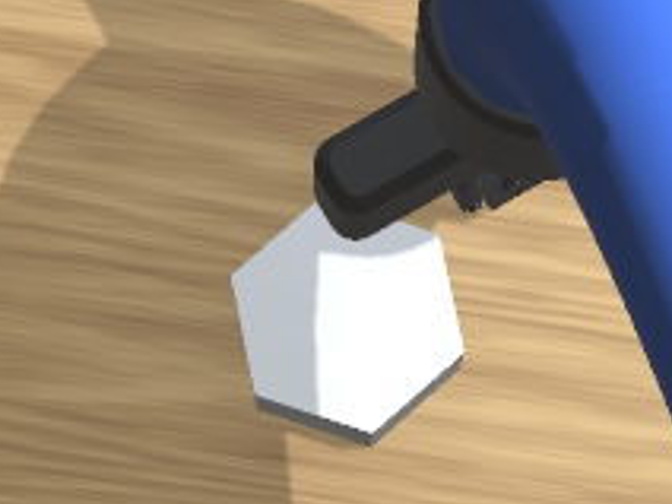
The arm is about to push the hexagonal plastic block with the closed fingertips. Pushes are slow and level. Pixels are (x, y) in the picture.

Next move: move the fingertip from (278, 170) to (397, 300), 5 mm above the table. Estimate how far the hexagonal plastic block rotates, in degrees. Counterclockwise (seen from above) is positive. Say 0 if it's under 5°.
-24
